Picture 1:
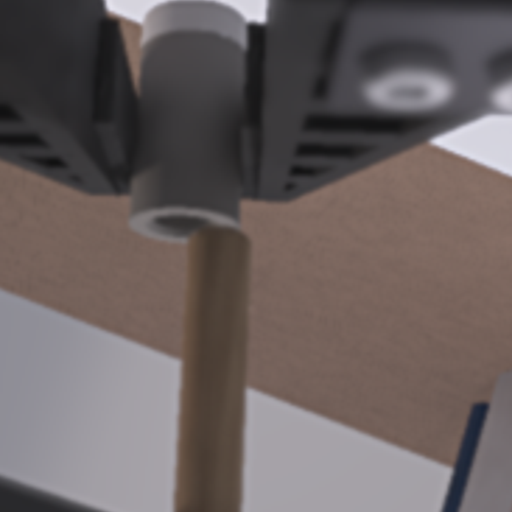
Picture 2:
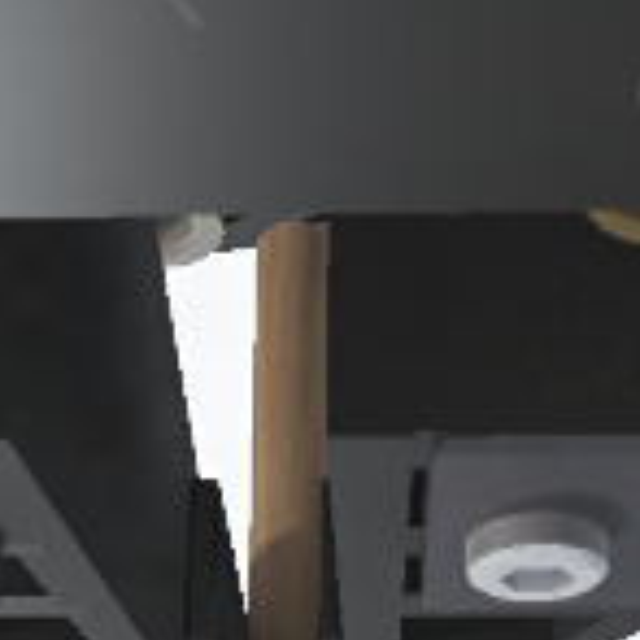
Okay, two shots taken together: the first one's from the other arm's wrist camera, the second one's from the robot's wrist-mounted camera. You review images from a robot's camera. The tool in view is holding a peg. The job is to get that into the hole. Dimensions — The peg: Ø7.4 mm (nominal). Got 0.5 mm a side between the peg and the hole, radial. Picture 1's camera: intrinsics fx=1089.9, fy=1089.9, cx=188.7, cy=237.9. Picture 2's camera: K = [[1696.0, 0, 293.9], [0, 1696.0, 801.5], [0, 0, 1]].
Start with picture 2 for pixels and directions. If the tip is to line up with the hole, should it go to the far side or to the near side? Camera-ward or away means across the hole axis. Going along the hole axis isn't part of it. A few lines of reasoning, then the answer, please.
Picture 2: tip at [295, 234], hole at [150, 229]
Picture 1: tip at [220, 231], hole at [184, 226]
Let g be the gap along the axis, d the offset away from picture 2's camera, and s the offset to the right in picture 2
s ≈ 14.0 mm
In picture 2 it looks -0.5 mm out along the axis: 0.84 g + 0.53 d - 0.02 s = -0.5
In picture 1 it looks 4.2 mm across the axis (right is positive): 0.69 d + 0.73 s = 4.2
Solving: g = 5.2 mm, d = -8.7 mm
Answer: Far side

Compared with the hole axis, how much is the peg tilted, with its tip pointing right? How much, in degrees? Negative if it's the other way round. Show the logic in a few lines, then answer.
Tip at [295, 234]
30 mm back along its center line: [290, 532]
If it were straight, that would be at [290, 532]
The difference has a component of 0.0 px right
At about 11.15 px/mm, that's 0.0 / 11.15 = 0.0 mm
Its back end leans asin(0.0 / 30) = 0° that way
Answer: 0
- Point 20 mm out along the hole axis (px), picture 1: [175, 379]
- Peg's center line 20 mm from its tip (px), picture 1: [212, 405]
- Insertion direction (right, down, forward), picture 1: [0.05, -0.95, 0.29]
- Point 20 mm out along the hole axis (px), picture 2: [143, 414]
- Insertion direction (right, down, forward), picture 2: [0.02, -0.97, 0.24]
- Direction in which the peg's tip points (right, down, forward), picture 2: [0.02, -0.97, 0.24]
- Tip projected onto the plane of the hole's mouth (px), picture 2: [296, 184]
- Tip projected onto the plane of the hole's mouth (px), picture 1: [222, 187]

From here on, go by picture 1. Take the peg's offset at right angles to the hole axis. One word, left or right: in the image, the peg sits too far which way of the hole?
right

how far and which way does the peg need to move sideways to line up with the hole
4.4 mm left
